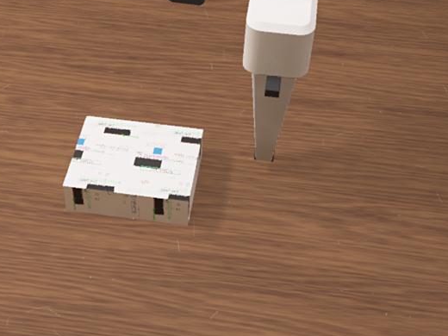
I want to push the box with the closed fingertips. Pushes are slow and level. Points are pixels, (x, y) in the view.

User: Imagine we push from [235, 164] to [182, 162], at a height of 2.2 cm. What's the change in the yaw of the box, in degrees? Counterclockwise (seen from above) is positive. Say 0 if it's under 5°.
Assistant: 0
